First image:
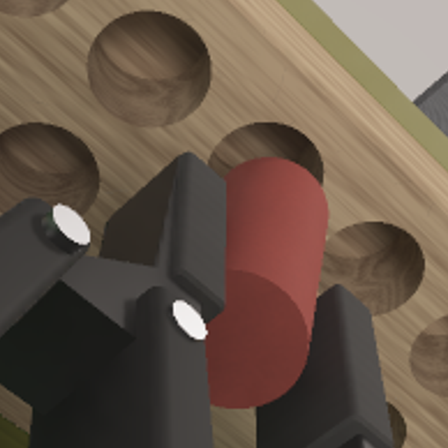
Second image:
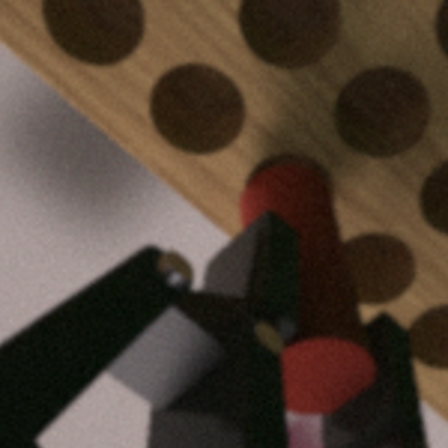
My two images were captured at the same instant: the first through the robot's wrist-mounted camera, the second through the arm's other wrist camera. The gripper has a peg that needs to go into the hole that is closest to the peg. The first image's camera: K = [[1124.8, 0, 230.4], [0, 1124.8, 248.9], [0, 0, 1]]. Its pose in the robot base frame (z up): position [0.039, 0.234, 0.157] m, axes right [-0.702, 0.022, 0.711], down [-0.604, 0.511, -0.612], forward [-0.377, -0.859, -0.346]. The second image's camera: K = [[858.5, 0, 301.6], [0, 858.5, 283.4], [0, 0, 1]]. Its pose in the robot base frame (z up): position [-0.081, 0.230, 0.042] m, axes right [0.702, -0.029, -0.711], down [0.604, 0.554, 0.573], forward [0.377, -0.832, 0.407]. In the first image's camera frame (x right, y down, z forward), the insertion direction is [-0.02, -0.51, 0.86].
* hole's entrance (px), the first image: (264, 175)
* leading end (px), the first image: (270, 213)
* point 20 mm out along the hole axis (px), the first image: (271, 237)
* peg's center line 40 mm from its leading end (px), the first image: (238, 320)
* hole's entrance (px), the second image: (289, 194)
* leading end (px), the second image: (285, 203)
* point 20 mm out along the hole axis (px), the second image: (285, 244)
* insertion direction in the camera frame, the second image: [0.03, -0.55, 0.83]
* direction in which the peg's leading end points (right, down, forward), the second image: [-0.12, -0.68, 0.72]
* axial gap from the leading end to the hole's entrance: 0.0082 m
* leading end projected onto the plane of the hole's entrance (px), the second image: (287, 184)
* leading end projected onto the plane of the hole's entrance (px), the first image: (267, 189)
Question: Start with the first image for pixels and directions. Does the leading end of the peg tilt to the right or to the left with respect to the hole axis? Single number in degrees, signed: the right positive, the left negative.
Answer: 8
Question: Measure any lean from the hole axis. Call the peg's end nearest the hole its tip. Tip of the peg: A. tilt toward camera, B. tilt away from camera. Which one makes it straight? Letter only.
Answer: A
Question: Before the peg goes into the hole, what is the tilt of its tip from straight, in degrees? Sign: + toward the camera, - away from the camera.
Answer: -10°
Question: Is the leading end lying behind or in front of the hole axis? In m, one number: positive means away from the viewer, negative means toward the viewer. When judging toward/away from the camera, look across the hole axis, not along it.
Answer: 0.0025
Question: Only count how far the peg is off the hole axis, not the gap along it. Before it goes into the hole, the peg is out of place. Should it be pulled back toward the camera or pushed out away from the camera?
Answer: Pulled back
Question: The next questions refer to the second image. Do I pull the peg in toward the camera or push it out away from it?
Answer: Push it out away from the camera, 2.4 mm.
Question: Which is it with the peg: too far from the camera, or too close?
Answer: Too close to the camera, 2.4 mm.
